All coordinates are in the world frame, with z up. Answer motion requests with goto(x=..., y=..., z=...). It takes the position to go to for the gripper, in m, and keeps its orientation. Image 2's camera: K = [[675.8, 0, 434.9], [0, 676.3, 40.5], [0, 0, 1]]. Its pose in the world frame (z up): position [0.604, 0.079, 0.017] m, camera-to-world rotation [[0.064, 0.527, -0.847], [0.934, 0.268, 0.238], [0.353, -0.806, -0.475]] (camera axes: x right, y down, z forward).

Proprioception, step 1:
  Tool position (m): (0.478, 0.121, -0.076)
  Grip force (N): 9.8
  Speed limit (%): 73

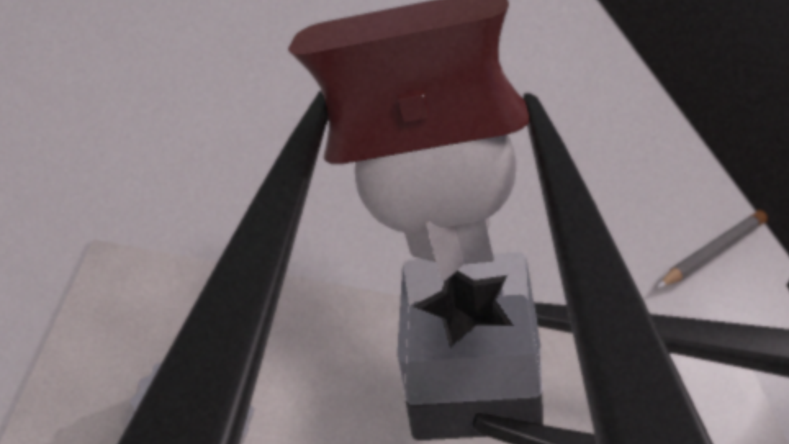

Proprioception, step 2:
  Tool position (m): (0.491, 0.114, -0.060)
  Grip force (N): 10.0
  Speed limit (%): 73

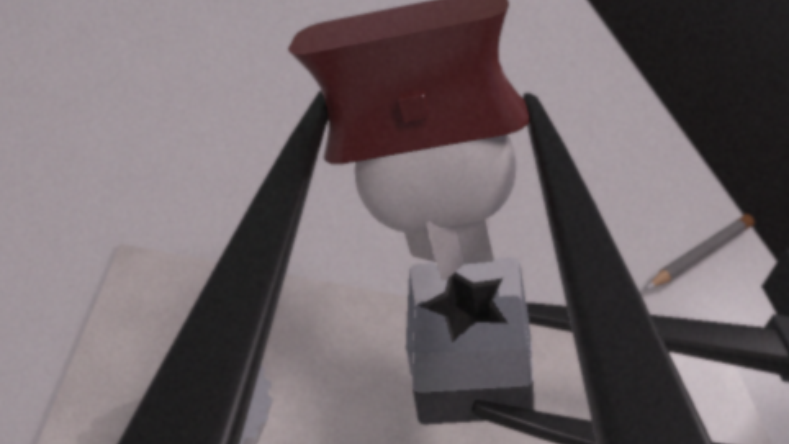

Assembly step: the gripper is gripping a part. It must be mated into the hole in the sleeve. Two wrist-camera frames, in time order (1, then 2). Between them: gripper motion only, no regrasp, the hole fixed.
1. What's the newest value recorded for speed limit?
73%
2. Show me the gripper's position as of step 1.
(0.478, 0.121, -0.076)
